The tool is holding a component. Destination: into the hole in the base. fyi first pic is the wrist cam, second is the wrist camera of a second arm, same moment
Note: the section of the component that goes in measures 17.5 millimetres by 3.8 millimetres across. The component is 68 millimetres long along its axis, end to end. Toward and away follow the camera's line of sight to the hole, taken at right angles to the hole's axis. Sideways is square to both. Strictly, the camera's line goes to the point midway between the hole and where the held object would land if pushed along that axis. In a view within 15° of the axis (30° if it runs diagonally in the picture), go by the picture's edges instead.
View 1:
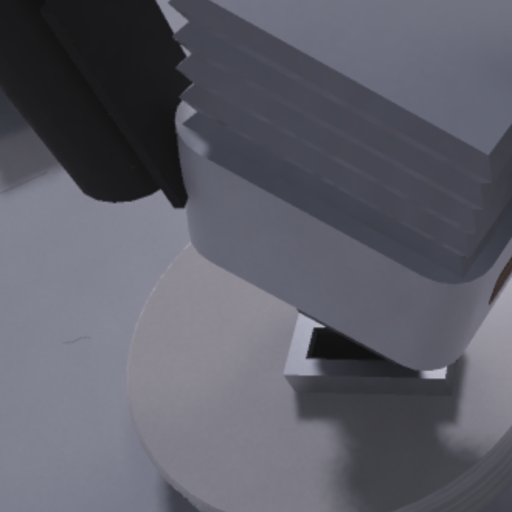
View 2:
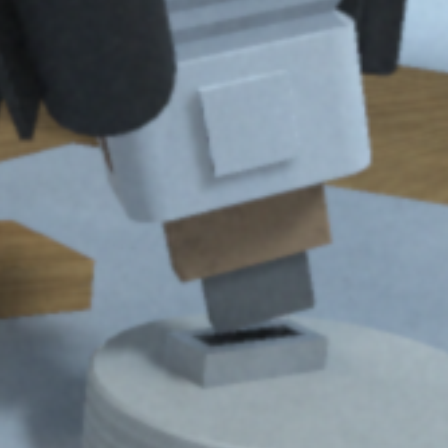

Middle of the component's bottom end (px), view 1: (353, 330)
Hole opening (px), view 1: (370, 344)
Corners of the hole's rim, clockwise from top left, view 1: (316, 330), (430, 333), (426, 358), (309, 355)
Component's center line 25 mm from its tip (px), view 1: (366, 243)
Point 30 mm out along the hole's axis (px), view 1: (313, 231)
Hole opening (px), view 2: (249, 335)
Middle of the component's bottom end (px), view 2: (263, 316)
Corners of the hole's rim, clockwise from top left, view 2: (196, 336), (284, 326), (300, 334), (212, 345)
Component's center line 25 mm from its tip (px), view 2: (238, 178)
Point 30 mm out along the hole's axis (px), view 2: (269, 158)
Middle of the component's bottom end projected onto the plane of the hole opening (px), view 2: (260, 335)
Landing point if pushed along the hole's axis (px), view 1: (359, 340)
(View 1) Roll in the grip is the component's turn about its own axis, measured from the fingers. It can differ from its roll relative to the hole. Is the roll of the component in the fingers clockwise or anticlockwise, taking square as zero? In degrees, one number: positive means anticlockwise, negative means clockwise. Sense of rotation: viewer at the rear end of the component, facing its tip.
-21
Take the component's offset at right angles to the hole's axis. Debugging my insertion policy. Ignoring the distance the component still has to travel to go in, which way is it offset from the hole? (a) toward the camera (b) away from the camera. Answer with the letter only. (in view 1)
b
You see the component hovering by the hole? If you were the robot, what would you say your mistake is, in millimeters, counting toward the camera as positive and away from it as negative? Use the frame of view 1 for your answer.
-1.6 mm
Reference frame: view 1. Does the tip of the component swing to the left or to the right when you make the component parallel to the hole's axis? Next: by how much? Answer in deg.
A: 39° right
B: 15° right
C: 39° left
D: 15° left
B
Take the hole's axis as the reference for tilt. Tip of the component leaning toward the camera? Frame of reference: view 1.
No
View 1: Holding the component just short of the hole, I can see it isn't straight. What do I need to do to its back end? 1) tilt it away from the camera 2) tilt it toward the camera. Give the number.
1
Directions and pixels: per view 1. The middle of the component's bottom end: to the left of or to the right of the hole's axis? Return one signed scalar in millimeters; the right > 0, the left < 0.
-1.3
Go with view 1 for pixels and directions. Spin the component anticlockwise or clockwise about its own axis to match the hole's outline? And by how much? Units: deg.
21° anticlockwise
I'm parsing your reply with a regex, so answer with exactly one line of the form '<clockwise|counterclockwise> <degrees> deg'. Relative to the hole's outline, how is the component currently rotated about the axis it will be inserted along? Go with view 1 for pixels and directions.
clockwise 21 deg
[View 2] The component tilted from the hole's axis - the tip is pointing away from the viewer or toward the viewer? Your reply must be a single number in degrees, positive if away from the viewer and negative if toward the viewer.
12
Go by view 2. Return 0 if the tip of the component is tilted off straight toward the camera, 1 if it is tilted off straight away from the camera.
1
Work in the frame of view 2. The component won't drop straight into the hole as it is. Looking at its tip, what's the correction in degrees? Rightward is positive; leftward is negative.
-15°
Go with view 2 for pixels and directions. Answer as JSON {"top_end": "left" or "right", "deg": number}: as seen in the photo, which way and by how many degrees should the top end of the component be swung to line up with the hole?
{"top_end": "right", "deg": 15}
